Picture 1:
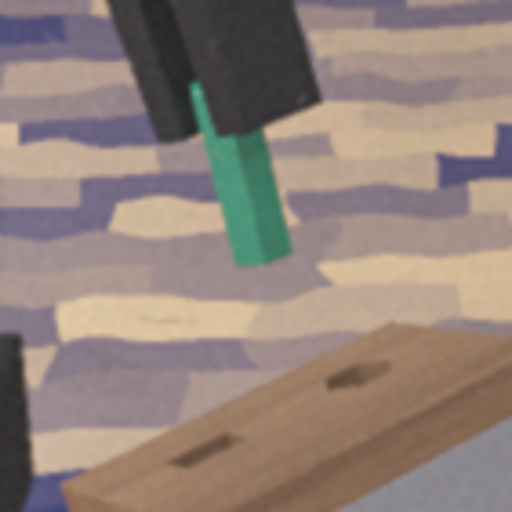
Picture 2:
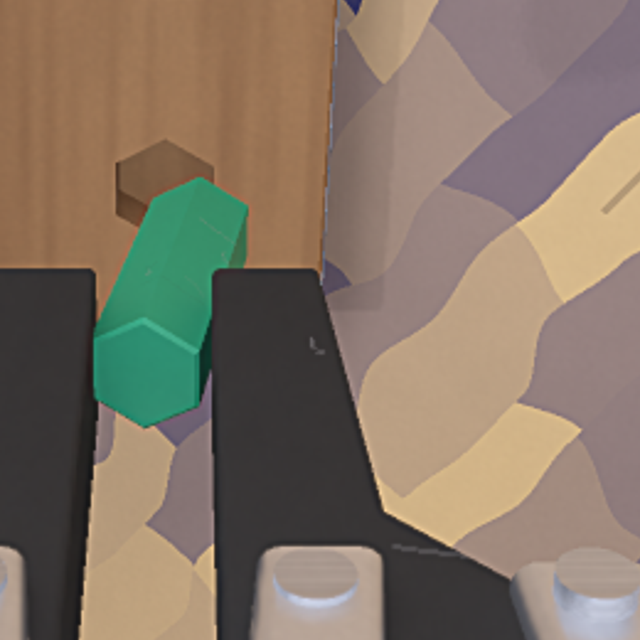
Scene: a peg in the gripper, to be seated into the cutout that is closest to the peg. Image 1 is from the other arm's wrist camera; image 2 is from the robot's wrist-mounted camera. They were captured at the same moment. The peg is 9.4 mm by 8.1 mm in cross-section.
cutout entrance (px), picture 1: (358, 374)
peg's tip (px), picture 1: (263, 255)
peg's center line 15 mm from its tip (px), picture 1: (238, 152)
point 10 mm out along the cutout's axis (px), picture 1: (337, 307)
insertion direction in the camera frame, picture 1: [0.28, 0.94, 0.18]
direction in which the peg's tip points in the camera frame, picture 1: [0.20, 0.94, 0.29]
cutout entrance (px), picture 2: (164, 190)
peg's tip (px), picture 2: (200, 225)
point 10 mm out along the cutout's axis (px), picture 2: (159, 237)
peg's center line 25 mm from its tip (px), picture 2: (143, 375)
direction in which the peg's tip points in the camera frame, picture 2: [0.17, -0.37, 0.91]
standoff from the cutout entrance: 20.1 mm
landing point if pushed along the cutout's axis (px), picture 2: (206, 131)
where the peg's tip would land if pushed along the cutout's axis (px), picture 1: (307, 390)
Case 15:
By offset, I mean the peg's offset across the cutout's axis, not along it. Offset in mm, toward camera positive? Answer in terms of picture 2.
6.5 mm
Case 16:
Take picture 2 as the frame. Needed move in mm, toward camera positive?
-6.5 mm
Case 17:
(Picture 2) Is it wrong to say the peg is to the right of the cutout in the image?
No
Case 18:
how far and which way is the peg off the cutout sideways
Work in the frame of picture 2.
3.5 mm right
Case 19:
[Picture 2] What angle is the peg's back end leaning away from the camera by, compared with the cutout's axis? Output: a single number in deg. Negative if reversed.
+1
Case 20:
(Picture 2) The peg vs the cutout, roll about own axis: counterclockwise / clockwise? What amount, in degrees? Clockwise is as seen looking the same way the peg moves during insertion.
counterclockwise, 1°
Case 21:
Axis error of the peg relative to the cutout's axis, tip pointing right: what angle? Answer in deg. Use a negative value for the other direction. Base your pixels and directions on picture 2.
+8
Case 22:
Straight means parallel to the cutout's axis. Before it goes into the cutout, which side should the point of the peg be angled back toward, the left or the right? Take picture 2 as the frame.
It should be angled back toward the left.
